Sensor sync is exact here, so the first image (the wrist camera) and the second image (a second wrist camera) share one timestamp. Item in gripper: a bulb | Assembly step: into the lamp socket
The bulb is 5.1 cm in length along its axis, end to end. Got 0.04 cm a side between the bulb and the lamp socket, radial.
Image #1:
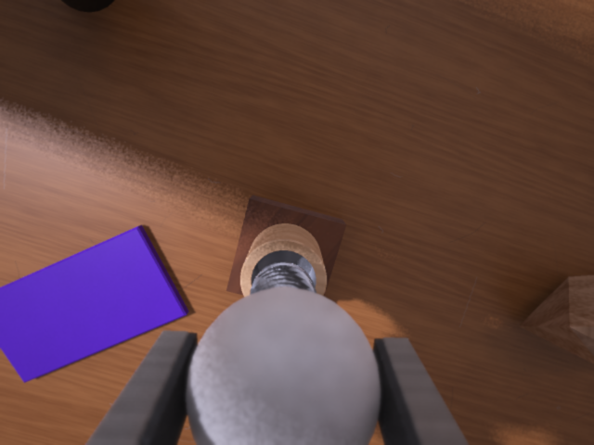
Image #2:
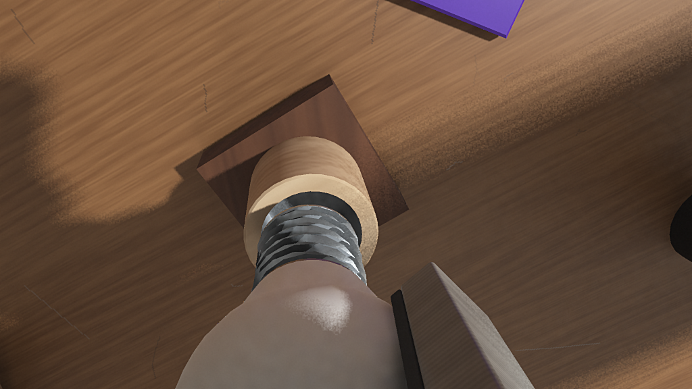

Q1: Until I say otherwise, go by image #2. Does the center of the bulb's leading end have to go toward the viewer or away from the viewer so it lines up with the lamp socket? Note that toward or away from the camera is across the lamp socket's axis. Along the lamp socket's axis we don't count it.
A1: away
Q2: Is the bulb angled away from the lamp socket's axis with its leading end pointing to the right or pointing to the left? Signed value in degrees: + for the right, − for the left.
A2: 2
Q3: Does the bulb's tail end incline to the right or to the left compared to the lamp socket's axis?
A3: left
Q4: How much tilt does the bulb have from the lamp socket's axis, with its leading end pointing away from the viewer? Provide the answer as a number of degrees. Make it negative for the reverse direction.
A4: -1
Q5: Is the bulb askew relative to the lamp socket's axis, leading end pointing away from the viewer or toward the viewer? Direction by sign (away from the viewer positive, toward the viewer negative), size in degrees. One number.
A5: -1
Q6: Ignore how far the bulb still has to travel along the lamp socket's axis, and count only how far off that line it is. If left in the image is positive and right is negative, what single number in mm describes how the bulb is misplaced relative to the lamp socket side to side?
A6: +0.7 mm
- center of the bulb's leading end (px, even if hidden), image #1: (283,291)
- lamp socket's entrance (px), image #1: (283,281)
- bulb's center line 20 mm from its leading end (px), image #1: (283,331)
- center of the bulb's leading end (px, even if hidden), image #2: (308,246)
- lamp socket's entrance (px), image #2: (311,237)
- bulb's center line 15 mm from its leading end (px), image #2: (310,302)
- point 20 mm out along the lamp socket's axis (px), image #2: (319,307)
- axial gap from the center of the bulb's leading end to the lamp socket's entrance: 4.4 mm
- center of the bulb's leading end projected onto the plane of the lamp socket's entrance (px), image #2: (307,233)
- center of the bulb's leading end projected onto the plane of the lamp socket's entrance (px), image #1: (283,285)
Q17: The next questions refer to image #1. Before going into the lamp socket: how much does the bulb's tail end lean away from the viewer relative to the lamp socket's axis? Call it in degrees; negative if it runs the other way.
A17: 0
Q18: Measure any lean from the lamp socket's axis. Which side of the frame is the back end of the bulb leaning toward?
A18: Right
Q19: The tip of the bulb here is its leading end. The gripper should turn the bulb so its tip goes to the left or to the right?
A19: So the tip goes to the right.
